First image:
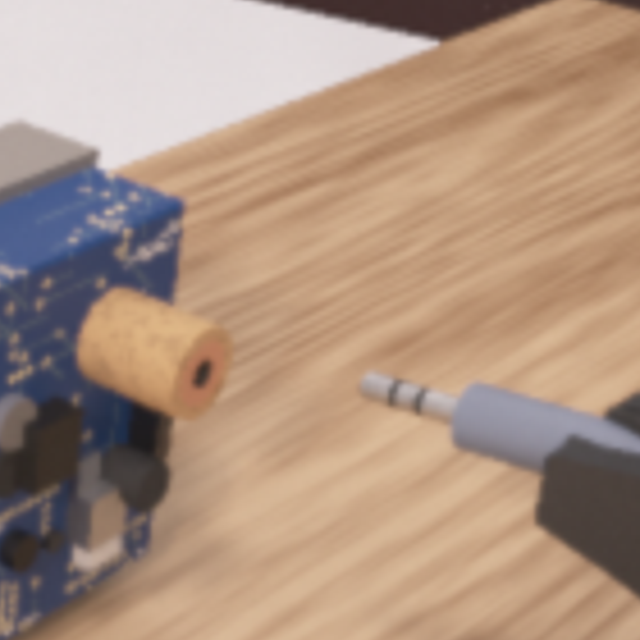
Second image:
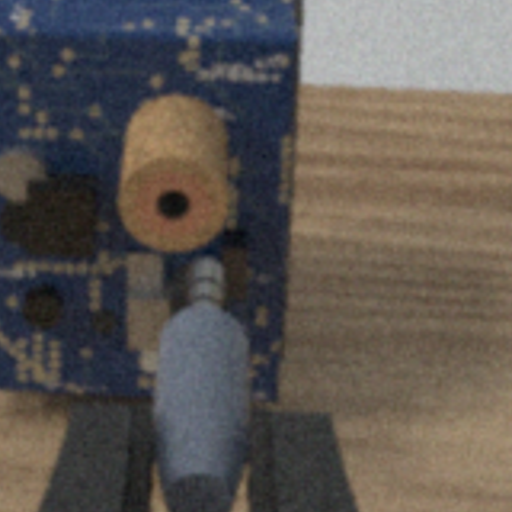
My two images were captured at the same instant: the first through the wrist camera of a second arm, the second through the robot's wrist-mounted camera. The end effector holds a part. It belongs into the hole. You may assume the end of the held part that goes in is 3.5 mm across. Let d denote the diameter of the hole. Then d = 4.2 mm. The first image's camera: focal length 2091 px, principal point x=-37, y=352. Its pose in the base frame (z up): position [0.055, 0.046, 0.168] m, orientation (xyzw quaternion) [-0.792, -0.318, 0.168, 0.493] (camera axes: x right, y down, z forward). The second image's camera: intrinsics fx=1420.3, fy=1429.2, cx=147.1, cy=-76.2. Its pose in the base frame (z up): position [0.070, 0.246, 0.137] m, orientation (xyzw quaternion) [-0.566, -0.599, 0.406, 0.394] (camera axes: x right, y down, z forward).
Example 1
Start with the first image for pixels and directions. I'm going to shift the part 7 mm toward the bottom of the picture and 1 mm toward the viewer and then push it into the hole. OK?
No. Swing the part's rear end 4.9° toward the bottom of the picture and 3.5° away from the viewer, pivoting on its tip. Then make that move, and guide it straight in.
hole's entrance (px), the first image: x=202, y=374
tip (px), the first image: x=365, y=384
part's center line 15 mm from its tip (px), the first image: x=476, y=418
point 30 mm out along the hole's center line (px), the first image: x=408, y=462
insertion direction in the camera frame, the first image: [-0.74, -0.34, 0.58]
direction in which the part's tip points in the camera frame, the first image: [-0.74, -0.25, 0.63]
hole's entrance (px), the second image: x=173, y=204
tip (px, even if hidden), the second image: x=206, y=271
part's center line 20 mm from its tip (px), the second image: x=202, y=383
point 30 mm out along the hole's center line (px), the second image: x=163, y=371
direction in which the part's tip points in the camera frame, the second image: [0.06, -0.26, 0.96]
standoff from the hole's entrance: 21 mm
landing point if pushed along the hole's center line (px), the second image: x=207, y=166
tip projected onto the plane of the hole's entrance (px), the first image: x=225, y=327
